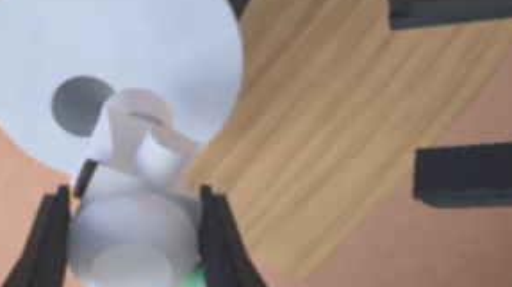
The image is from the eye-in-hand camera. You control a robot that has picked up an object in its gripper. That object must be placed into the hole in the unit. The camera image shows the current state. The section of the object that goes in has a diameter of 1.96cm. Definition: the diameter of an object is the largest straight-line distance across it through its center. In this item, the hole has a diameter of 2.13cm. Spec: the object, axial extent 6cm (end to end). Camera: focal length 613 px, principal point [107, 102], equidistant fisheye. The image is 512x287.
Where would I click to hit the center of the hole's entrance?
[85, 107]
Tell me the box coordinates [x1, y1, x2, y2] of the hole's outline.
[50, 75, 120, 137]
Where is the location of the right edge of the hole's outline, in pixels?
[119, 110]
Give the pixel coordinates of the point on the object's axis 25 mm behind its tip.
[134, 170]
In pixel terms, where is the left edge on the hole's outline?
[50, 104]
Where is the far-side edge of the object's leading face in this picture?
[132, 148]
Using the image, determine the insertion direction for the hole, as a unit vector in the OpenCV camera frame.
[0.04, -0.45, 0.89]
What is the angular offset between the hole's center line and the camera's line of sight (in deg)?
27
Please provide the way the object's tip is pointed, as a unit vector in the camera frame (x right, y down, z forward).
[0.05, -0.46, 0.89]
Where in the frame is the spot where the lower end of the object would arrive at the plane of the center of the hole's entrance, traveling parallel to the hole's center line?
[136, 86]
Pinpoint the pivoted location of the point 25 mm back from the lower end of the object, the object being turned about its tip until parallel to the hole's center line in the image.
[135, 169]
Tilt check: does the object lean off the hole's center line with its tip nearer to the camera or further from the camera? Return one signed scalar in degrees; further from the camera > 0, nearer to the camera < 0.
-1
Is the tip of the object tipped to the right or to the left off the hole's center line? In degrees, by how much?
0 degrees
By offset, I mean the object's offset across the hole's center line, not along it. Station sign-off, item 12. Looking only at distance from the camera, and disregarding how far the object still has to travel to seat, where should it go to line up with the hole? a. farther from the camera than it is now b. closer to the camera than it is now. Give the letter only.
a
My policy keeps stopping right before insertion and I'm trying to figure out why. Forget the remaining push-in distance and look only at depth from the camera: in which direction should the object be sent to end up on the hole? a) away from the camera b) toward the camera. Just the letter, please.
a
